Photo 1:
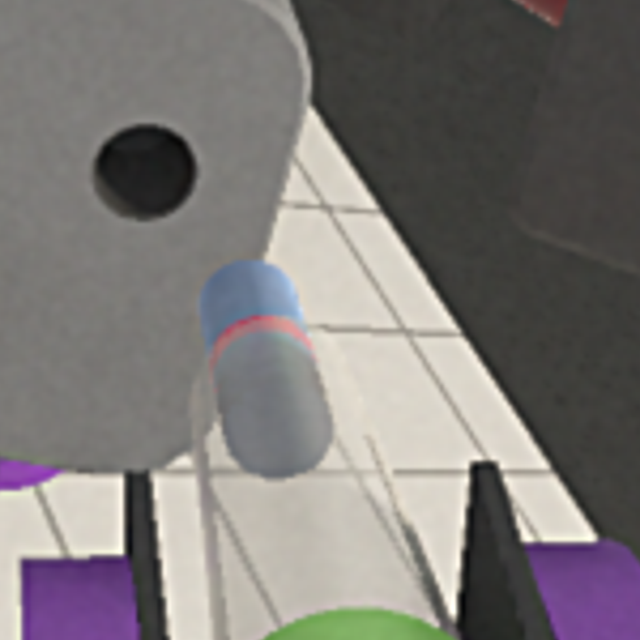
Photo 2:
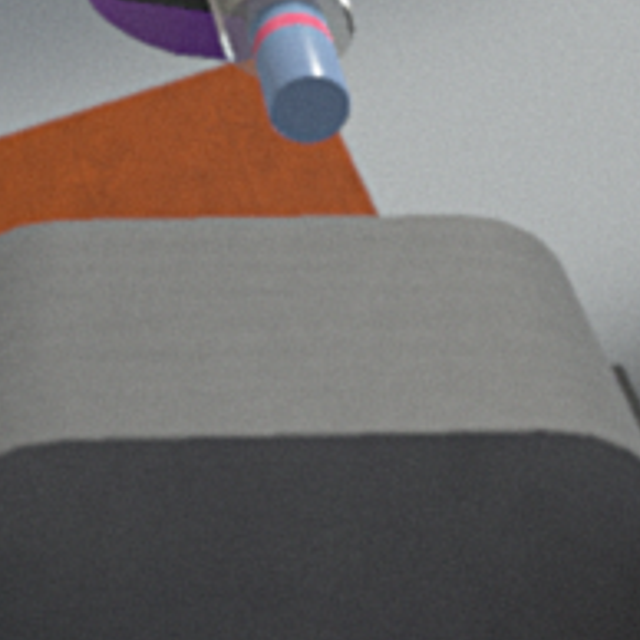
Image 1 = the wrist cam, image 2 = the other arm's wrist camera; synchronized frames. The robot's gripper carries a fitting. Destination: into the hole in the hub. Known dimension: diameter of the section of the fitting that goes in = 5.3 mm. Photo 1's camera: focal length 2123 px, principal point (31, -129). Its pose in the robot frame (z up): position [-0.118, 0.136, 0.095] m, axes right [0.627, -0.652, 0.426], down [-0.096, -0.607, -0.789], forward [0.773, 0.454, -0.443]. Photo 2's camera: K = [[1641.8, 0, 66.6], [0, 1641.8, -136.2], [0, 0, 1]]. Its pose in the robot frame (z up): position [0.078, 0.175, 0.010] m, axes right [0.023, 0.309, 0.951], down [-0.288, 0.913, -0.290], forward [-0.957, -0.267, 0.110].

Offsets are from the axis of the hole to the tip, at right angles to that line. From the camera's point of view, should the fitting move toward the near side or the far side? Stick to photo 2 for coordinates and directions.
Toward the far side.
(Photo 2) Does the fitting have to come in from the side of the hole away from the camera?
No
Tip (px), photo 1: (247, 301)
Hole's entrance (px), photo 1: (144, 172)
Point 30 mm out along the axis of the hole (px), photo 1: (191, 447)
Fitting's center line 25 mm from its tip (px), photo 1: (318, 594)
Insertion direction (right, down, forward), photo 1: [-0.02, -0.30, 0.95]
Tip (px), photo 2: (310, 109)
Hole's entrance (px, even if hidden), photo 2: (330, 342)
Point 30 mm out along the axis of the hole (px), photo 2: (258, 56)
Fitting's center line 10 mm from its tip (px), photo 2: (287, 29)
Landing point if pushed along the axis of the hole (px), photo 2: (361, 282)
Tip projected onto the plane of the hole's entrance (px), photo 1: (214, 165)
